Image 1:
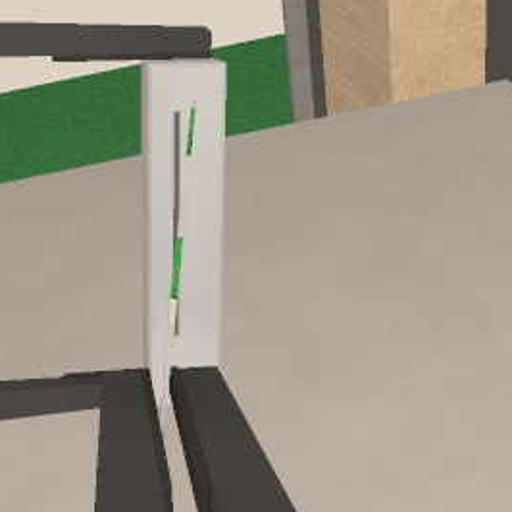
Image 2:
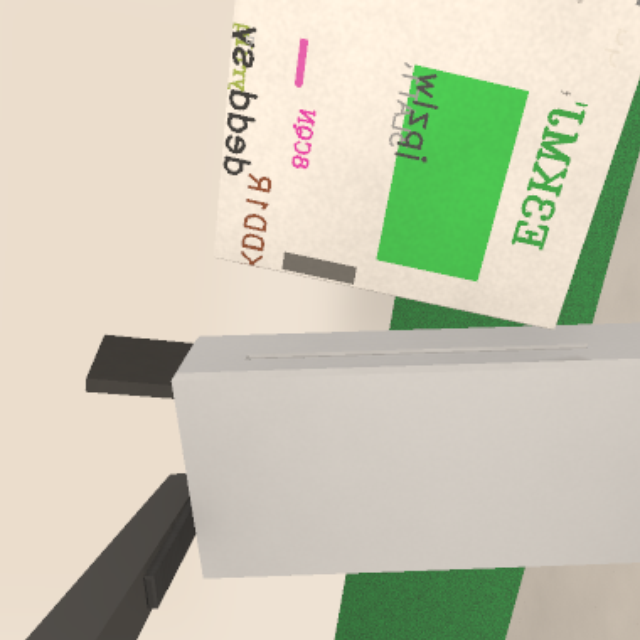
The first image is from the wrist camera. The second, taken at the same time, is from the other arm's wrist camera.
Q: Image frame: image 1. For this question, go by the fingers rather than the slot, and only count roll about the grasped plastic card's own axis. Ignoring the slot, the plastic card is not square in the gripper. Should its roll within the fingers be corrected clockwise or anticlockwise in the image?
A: Anticlockwise
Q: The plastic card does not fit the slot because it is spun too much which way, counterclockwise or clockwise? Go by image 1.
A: clockwise
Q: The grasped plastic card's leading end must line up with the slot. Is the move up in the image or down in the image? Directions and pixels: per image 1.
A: Down
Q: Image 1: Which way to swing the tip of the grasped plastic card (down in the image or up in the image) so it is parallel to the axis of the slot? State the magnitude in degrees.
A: Down, 13 degrees
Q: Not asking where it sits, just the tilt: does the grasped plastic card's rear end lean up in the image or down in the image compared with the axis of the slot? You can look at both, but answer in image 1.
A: Down
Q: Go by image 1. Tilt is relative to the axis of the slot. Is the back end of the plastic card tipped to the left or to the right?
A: left
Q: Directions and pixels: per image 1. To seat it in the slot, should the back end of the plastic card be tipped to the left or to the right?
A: right
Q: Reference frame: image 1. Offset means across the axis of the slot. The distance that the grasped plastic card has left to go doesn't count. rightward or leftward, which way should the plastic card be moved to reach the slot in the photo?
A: leftward
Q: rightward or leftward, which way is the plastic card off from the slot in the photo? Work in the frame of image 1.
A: rightward
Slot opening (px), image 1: (176, 228)
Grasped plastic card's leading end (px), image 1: (183, 216)
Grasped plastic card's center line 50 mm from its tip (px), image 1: (171, 331)
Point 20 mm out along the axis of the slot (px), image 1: (183, 248)
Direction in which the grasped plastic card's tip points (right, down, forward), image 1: [0.11, -0.51, 0.85]
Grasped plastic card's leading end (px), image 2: (386, 293)
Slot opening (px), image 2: (419, 351)
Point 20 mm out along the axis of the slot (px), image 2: (417, 226)
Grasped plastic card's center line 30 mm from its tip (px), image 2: (428, 94)
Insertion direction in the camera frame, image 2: [0.02, 0.91, 0.42]
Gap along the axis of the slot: 9.5 mm
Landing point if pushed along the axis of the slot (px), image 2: (388, 350)
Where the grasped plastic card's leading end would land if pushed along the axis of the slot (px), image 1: (180, 208)
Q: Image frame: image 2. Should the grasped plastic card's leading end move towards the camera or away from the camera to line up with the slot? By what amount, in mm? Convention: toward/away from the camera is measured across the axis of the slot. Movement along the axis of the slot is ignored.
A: Towards, 0.8 mm
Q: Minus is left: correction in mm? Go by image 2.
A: 4.9 mm
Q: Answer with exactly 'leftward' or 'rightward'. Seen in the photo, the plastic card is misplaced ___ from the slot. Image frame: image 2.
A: leftward
